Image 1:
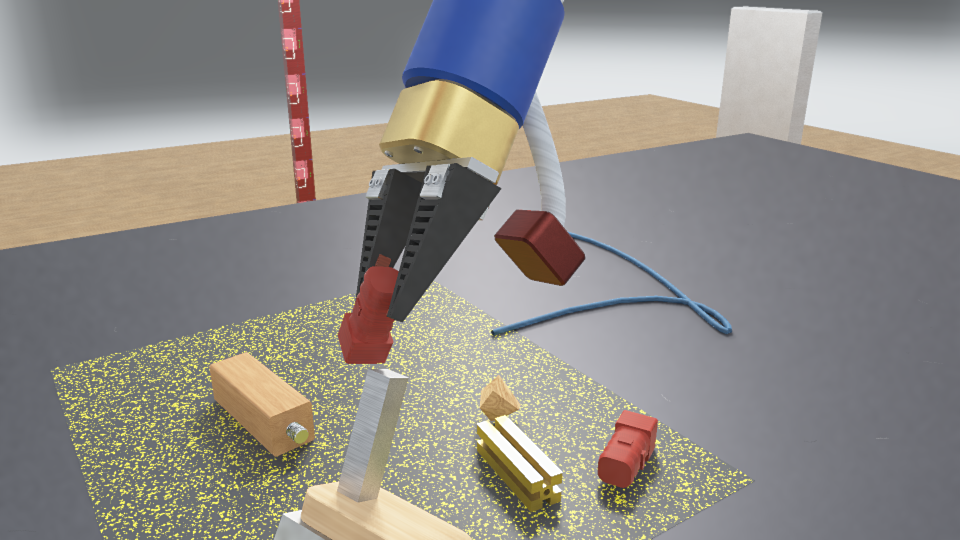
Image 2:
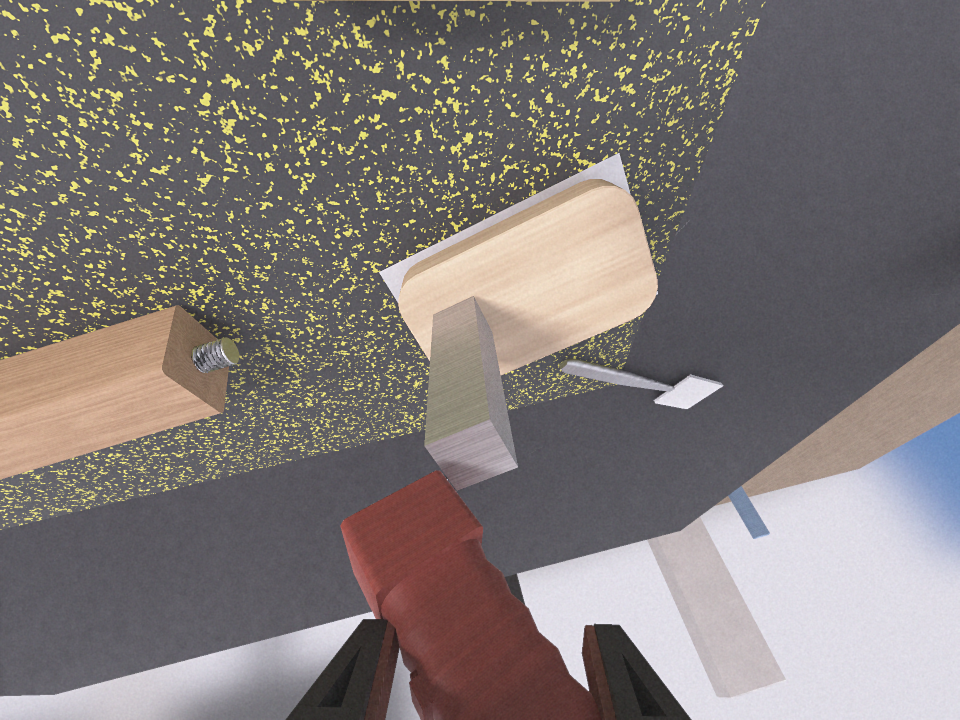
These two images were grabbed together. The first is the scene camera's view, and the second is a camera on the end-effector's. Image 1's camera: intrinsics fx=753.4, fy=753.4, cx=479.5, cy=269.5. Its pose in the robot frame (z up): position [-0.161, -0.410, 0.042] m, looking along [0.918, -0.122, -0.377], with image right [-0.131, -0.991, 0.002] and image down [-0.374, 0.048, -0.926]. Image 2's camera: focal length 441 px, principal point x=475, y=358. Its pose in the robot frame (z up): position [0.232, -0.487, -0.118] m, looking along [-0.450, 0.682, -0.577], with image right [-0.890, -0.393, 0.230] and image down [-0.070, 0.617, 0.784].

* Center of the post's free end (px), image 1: x=388, y=373
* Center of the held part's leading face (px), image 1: x=361, y=348
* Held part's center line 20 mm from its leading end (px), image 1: x=371, y=321
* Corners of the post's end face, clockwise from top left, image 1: x=368, y=368, x=387, y=369, x=408, y=377, x=390, y=377
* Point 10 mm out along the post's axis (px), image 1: x=393, y=354
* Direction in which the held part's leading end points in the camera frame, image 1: [-0.35, 0.75, 0.56]
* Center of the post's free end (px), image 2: x=472, y=456
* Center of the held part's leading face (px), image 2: x=396, y=522
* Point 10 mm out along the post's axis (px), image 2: x=474, y=492
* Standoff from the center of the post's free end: 7.4 mm
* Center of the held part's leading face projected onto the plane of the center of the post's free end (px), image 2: x=399, y=495
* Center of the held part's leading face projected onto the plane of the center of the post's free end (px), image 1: x=357, y=362
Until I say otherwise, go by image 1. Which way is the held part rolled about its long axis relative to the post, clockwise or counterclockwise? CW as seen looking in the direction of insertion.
Clockwise
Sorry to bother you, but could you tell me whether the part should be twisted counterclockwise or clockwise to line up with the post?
Counterclockwise
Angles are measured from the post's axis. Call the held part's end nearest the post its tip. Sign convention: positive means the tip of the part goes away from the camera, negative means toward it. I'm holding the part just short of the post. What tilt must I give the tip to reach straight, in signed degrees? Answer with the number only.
-33
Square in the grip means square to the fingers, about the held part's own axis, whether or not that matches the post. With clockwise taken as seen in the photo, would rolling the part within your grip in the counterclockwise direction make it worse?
No
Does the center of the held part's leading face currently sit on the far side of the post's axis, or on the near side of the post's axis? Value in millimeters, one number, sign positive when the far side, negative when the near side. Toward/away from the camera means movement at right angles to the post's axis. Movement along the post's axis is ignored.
10.5
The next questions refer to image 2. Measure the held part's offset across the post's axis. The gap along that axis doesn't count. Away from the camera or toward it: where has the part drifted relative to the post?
Away from it
